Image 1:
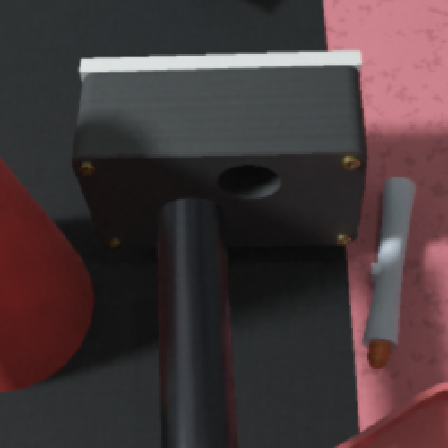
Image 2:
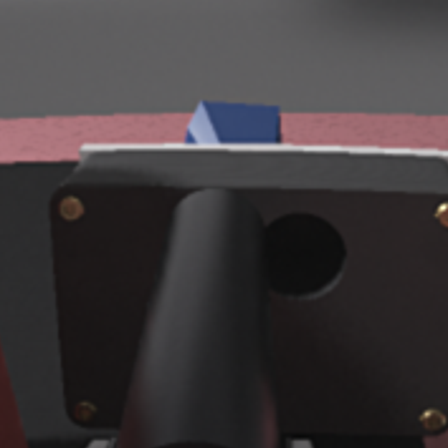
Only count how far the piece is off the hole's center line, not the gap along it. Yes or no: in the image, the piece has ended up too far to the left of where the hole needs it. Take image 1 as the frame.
Yes

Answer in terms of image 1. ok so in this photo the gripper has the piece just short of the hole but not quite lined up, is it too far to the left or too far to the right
too far to the left

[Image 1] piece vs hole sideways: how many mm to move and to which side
17.8 mm, right

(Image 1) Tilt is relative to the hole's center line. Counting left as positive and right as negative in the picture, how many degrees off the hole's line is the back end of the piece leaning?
-4°

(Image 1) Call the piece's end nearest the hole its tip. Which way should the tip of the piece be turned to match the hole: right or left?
Right

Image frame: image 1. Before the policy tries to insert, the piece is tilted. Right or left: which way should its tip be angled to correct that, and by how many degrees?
Right, 4 degrees

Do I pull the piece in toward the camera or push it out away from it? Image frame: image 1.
Push it out away from the camera, 8.5 mm.
